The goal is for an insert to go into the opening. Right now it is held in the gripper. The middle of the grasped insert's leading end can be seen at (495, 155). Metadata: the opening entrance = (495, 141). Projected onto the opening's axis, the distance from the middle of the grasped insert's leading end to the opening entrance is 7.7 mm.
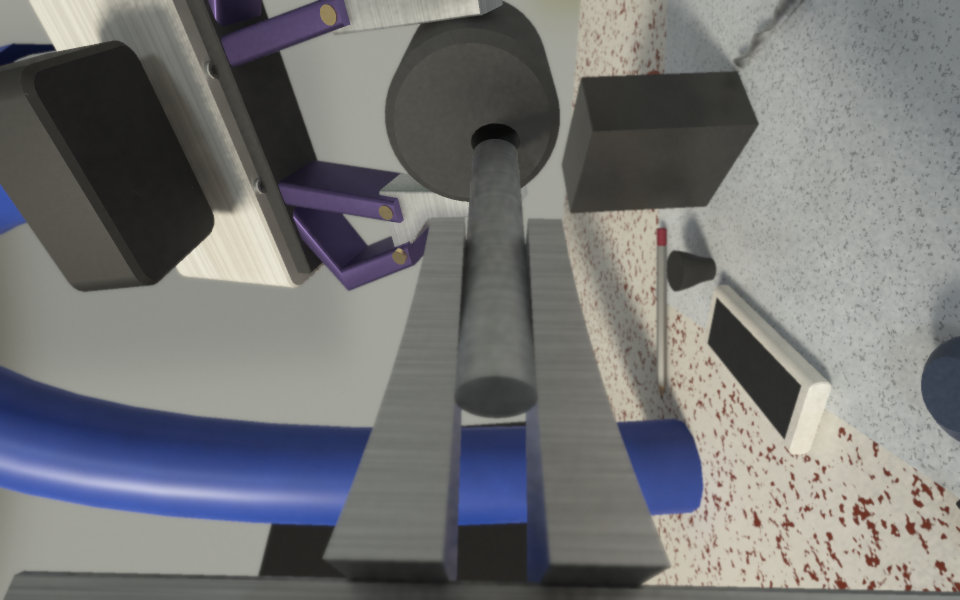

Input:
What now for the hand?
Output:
It's lined up and straight, so guide it straight in.
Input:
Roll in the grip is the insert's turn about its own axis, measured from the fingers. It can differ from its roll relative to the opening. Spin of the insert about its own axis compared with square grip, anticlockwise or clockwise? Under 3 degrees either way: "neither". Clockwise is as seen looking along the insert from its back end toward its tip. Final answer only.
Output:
neither
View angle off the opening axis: 22 degrees
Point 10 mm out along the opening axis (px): (495, 159)
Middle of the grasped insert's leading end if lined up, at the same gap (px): (495, 155)
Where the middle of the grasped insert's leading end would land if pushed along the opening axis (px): (495, 141)
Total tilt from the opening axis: 0 degrees
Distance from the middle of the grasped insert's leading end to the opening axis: 0 mm
